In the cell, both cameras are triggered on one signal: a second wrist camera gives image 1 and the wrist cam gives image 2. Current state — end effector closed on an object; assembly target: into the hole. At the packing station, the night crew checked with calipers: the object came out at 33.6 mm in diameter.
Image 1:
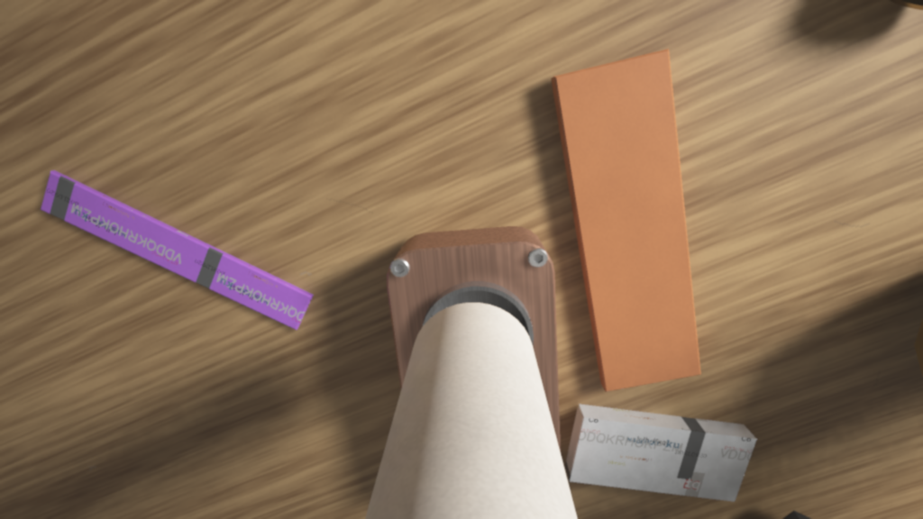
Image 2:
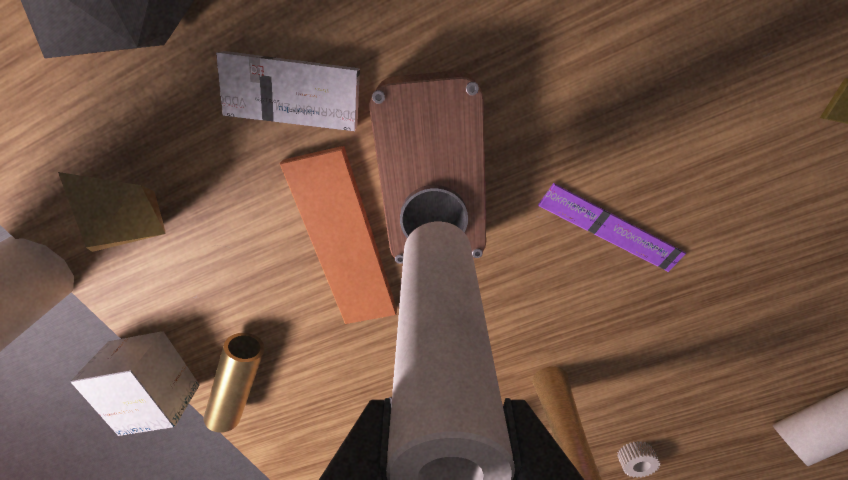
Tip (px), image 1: [472, 359]
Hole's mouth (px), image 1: [477, 339]
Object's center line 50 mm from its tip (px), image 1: [471, 495]
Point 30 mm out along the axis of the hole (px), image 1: [477, 388]
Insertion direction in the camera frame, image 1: [0.03, -0.27, 0.96]
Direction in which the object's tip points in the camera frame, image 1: [0.03, -0.27, 0.96]
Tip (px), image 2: [437, 251]
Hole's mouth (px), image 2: [433, 220]
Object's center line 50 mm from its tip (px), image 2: [441, 315]
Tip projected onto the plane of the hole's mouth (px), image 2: [436, 229]
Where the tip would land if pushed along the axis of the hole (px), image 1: [473, 323]

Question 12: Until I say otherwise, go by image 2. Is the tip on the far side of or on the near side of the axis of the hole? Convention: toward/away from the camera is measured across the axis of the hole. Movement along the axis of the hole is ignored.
Far side

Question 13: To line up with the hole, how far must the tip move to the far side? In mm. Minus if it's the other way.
-5.6

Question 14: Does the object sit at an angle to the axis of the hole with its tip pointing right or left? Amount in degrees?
0°

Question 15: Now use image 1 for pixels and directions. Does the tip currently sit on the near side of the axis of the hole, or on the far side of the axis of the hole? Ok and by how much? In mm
Near side, 5.6 mm

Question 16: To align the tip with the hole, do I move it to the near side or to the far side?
Far side
